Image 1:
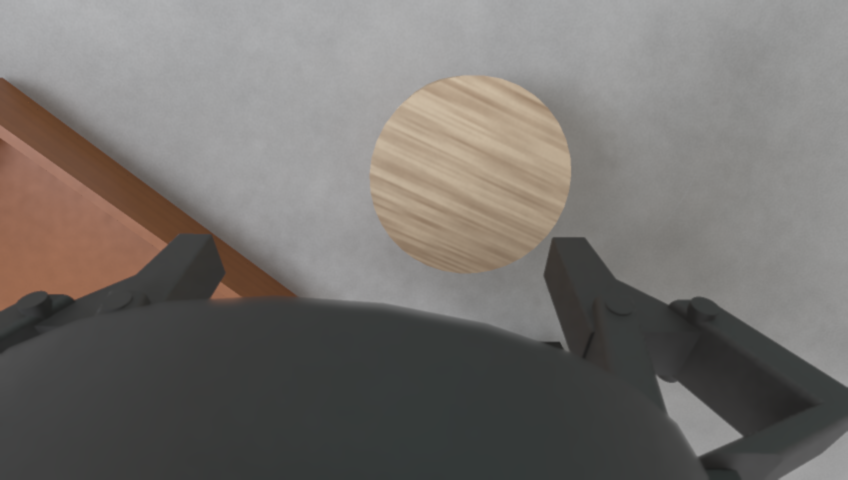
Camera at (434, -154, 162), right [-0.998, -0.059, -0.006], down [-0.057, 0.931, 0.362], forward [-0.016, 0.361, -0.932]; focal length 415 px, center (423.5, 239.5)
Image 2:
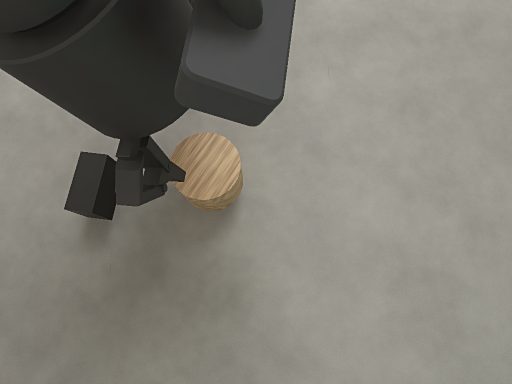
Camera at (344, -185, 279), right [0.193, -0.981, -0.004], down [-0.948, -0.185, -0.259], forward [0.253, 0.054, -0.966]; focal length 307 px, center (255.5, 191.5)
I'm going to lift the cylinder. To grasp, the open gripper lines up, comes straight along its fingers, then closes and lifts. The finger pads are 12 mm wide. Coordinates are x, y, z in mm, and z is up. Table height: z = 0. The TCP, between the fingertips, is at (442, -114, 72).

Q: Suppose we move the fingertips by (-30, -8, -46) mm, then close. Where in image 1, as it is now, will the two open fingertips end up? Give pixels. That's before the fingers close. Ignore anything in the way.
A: (368, 184) and (600, 186)

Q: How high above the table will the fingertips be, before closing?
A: 25 mm

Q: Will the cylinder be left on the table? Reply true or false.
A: false
